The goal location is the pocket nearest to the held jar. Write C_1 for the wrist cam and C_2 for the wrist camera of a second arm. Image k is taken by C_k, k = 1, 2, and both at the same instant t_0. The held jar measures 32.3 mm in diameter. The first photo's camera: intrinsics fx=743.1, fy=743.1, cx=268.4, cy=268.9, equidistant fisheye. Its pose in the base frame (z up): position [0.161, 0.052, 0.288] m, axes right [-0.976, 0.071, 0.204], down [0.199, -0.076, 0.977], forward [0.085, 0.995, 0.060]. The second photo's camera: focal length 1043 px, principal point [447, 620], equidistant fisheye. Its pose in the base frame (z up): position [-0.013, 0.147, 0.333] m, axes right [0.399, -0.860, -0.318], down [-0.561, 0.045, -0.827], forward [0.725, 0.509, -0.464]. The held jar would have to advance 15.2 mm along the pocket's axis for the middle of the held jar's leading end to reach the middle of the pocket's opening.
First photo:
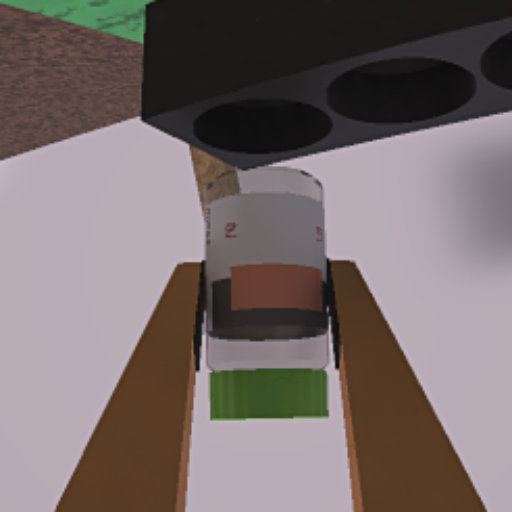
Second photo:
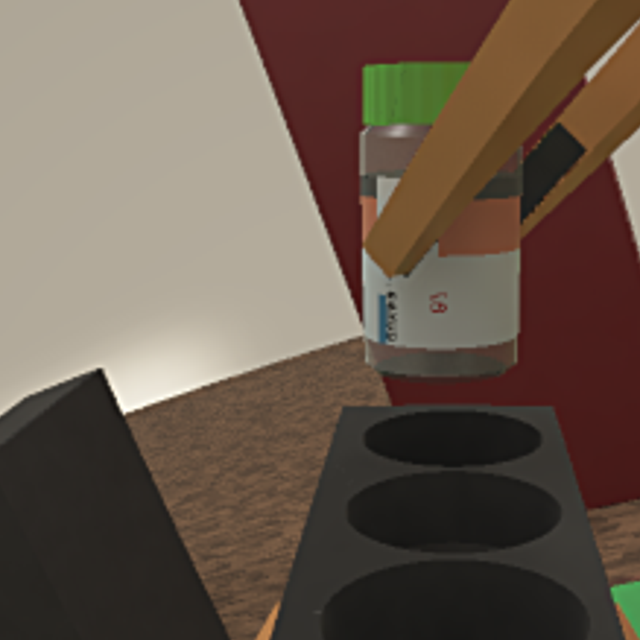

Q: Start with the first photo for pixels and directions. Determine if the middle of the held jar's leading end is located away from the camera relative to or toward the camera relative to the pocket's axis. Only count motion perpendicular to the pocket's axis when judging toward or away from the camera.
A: away
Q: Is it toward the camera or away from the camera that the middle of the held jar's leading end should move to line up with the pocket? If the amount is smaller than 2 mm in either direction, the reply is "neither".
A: toward
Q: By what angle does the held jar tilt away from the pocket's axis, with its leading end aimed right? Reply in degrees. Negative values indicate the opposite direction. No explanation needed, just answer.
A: 0
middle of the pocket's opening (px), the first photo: [262, 128]
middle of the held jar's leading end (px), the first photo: [264, 183]
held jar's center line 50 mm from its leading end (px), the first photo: [267, 366]
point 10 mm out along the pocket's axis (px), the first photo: [263, 162]
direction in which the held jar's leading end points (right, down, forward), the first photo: [-0.02, -0.98, 0.21]
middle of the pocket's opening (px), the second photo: [452, 436]
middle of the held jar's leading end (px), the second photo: [441, 366]
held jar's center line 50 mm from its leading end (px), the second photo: [441, 131]
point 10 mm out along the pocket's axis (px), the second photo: [452, 392]
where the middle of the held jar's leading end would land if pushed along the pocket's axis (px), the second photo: [441, 434]
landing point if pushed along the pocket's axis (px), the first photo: [262, 132]
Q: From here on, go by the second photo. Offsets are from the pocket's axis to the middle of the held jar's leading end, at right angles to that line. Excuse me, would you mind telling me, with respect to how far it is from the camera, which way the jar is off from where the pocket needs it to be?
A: Too far from the camera
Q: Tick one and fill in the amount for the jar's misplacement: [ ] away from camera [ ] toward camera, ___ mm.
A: Away from camera, 1.4 mm
